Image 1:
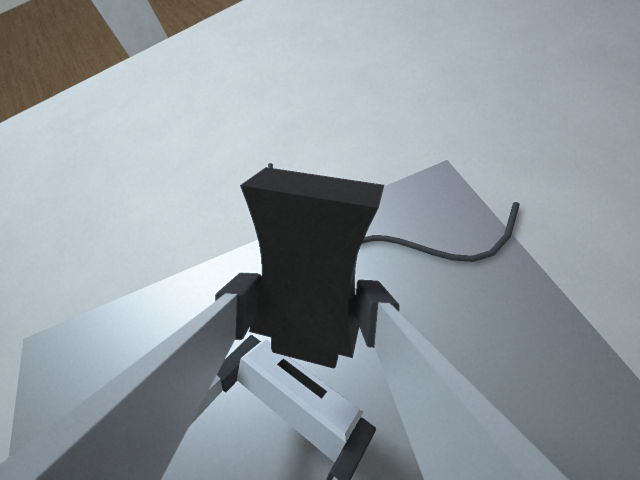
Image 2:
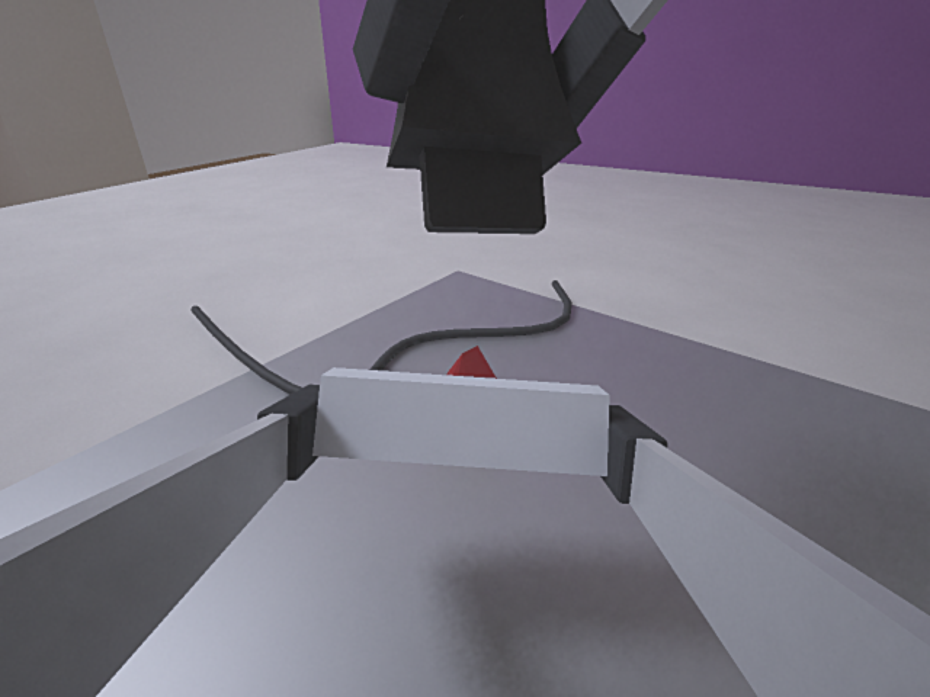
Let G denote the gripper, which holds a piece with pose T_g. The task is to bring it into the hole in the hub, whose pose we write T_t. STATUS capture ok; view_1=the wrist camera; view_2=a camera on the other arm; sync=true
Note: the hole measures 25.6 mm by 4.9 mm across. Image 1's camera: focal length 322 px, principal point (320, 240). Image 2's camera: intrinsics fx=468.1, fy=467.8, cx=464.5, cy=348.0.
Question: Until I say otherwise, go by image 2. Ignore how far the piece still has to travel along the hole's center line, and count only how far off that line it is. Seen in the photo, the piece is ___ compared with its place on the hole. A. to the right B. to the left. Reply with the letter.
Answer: A
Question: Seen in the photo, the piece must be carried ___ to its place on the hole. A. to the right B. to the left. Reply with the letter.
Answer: B
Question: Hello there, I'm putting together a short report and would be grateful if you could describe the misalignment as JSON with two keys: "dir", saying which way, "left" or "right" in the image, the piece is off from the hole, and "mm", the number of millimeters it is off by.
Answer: {"dir": "right", "mm": 3.5}
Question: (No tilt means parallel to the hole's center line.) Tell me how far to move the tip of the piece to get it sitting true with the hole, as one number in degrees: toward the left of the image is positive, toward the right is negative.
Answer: 8.1°
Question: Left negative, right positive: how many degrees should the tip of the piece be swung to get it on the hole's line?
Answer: -8.1°
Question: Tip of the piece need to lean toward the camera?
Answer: Yes
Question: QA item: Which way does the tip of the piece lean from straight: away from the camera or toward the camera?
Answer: The tip leans 5.7° away from the camera.
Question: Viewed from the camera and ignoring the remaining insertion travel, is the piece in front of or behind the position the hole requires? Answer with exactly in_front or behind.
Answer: in_front
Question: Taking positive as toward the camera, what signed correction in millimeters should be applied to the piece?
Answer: -13.6 mm
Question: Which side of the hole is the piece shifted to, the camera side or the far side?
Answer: The camera side, 13.6 mm.
